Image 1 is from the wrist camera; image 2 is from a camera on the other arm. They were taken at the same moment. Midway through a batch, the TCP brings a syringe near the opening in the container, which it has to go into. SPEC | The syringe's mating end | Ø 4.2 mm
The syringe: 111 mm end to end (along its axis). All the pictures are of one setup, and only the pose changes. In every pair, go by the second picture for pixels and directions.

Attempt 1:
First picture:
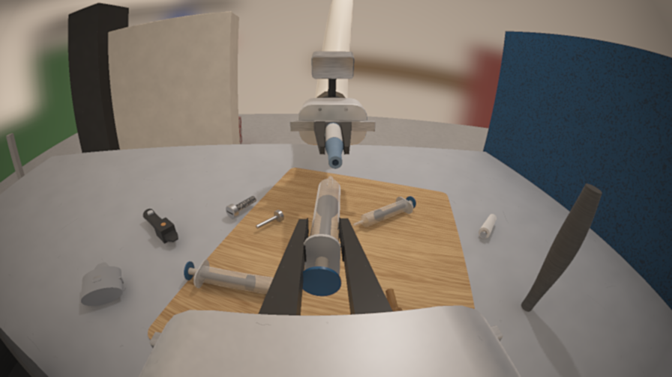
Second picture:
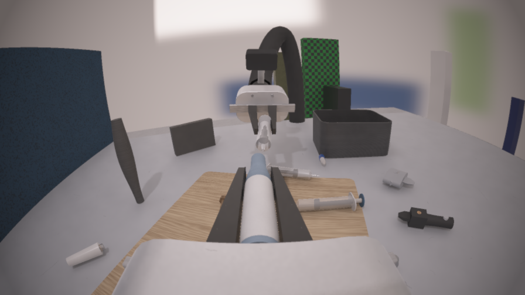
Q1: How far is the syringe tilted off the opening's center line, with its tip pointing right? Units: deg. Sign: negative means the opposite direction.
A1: -3

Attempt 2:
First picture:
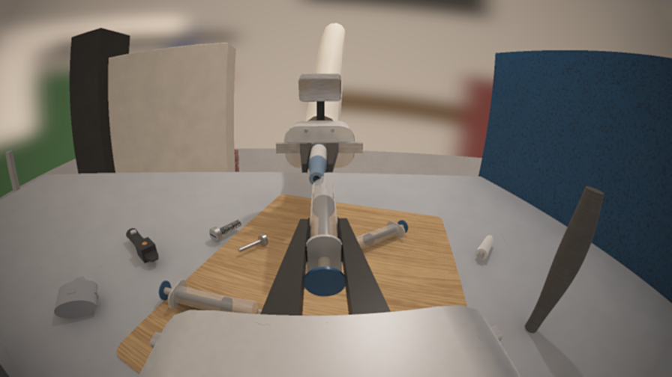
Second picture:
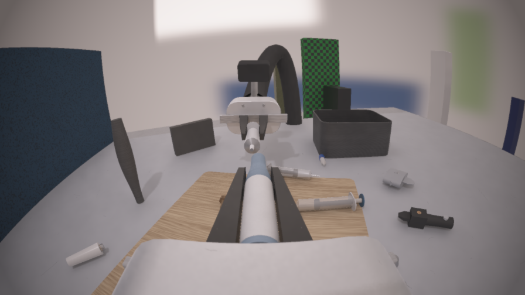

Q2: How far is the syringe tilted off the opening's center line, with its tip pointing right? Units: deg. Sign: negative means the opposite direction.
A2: 0
